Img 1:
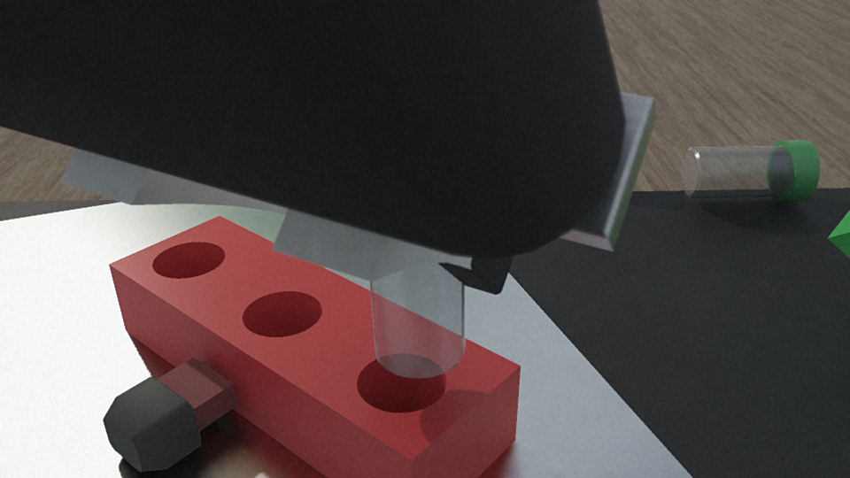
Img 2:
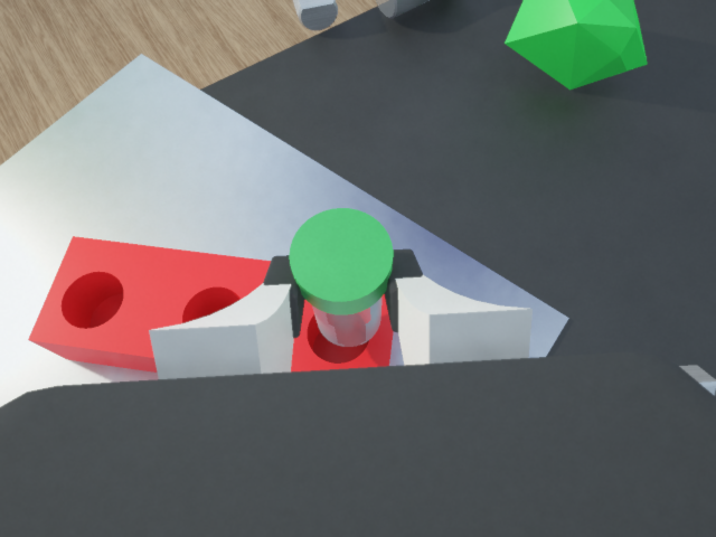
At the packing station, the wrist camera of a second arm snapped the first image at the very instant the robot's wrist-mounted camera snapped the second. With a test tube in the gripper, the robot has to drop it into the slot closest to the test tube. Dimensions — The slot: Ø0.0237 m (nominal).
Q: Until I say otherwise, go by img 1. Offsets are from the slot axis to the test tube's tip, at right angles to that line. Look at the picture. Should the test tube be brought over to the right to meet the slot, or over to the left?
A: left
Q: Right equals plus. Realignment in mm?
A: -5 mm
